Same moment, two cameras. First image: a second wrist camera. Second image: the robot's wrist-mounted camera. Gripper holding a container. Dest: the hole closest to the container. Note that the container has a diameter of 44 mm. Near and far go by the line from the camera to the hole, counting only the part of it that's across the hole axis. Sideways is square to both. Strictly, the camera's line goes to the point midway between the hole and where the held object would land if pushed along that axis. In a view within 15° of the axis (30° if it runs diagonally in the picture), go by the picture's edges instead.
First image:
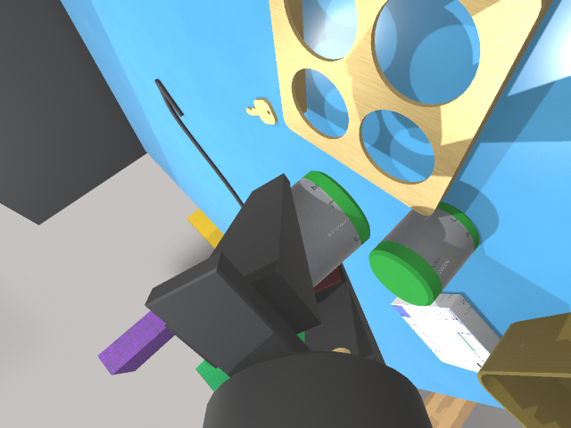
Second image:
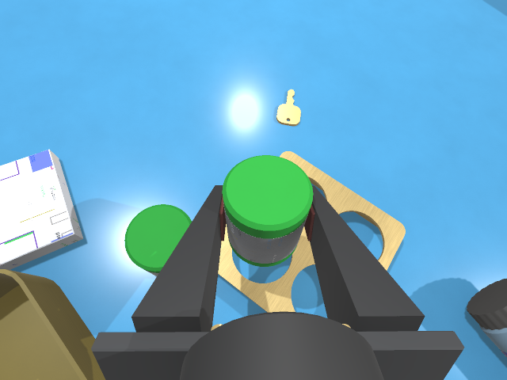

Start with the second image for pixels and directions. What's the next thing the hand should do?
Tilt the container's back end 3.7 deg right and 10.5 deg down in the image, pivoting on its leading end. Shift the container 4.0 mm right and 2.9 mm down in the image. Then push it straight in.
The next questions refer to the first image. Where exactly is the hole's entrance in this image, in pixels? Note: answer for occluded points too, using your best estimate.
(393, 149)
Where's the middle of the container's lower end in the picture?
(340, 203)
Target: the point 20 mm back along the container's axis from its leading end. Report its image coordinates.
(310, 229)
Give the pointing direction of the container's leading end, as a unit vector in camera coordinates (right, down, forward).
[0.76, -0.63, 0.13]
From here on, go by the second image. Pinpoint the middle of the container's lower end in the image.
(263, 233)
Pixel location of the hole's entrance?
(262, 251)
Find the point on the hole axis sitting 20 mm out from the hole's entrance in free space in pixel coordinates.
(265, 245)
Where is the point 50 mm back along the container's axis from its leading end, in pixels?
(267, 189)
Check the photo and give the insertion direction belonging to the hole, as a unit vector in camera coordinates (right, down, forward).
[-0.08, 0.39, 0.92]
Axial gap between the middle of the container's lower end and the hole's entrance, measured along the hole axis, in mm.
41.7 mm
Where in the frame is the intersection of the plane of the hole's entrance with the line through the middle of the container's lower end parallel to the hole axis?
(257, 247)
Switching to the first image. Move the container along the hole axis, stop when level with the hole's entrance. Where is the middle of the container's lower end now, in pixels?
(392, 155)
